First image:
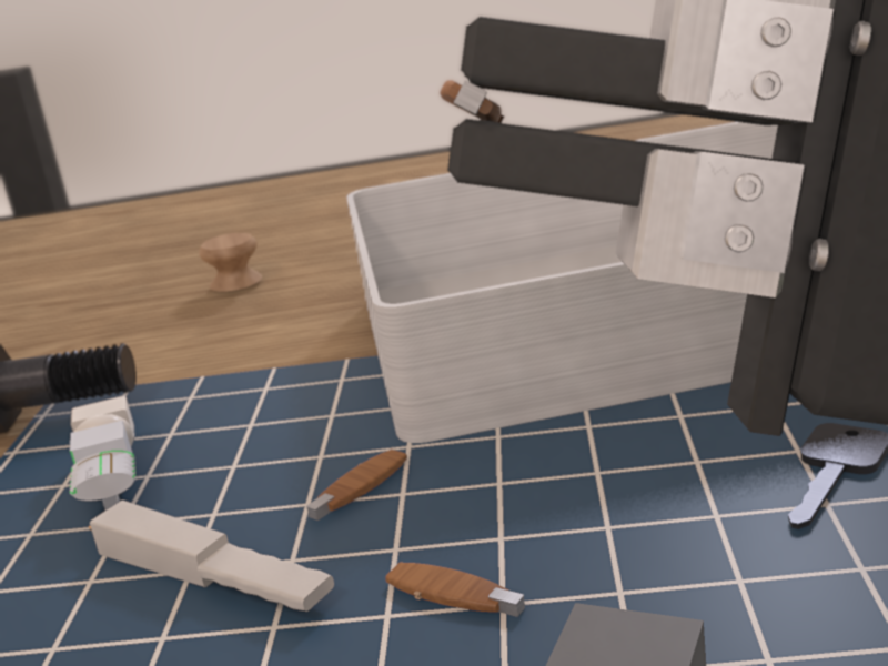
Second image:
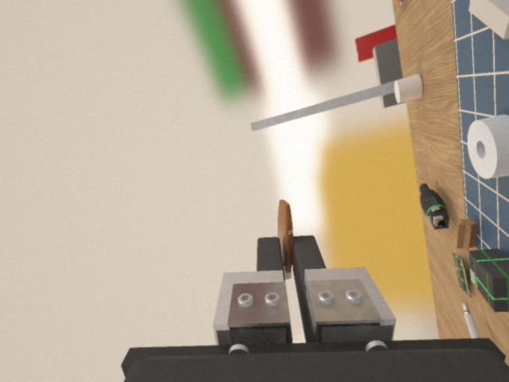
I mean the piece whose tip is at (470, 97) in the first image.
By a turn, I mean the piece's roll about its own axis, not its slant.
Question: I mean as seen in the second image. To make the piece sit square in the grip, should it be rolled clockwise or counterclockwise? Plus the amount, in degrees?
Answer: Clockwise, 20 degrees
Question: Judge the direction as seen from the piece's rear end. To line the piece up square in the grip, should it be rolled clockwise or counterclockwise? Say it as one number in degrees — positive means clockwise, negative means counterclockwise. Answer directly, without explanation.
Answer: 20
